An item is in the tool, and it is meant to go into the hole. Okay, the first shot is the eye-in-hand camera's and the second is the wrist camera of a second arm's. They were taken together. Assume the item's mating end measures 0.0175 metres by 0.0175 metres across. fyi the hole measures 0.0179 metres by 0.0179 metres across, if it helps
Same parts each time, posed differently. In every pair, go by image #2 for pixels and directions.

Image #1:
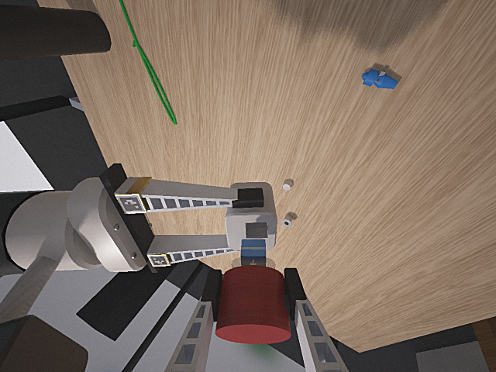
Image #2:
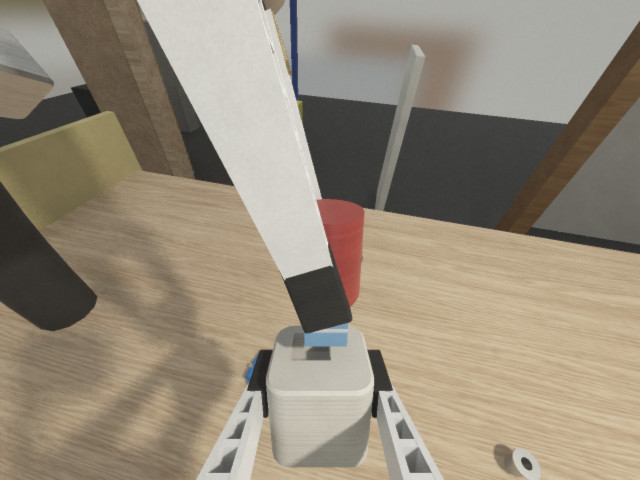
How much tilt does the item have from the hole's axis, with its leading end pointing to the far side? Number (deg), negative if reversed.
+1
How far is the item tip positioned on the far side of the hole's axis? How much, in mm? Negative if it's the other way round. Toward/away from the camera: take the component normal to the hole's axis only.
-2.9
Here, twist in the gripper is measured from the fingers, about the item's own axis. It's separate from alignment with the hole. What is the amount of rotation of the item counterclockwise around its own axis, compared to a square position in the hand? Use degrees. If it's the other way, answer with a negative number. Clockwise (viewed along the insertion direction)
0

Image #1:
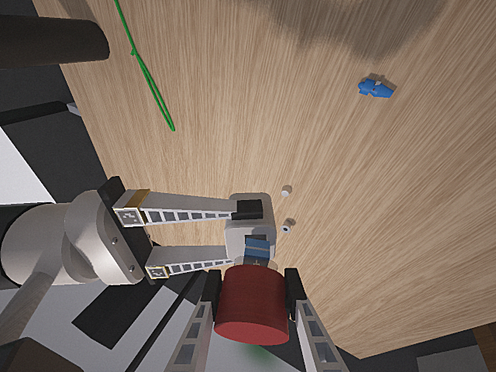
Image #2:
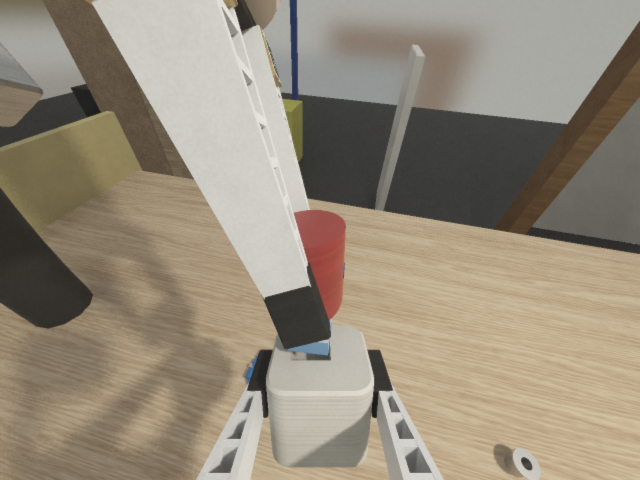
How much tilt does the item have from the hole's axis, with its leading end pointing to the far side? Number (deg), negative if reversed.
+5
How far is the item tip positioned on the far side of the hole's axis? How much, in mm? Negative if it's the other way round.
0.0
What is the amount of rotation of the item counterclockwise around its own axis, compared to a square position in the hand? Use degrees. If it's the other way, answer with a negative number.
-8
